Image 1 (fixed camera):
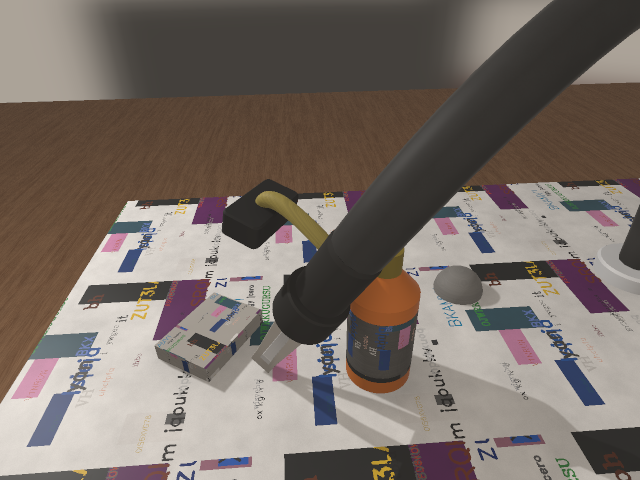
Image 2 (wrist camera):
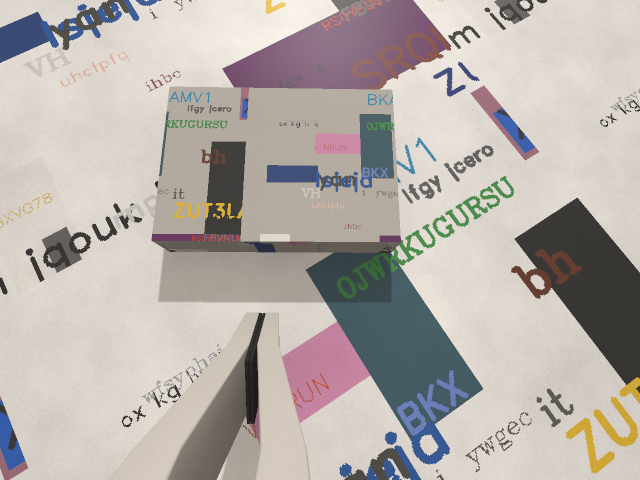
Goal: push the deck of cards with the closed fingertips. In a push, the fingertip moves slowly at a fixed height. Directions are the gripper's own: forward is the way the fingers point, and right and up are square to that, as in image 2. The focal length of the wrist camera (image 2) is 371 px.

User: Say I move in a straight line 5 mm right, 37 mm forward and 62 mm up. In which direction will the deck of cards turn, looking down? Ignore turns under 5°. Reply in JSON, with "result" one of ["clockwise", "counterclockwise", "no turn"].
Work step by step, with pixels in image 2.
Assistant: The push goes from (263, 339) to (282, 169).
In image 2, it goes mostly up.
The center of mass is at (281, 170).
The push's line passes through the center of mass.
Pushing up, through the center of mass, slides it with almost no turn.
Answer: {"result": "no turn"}
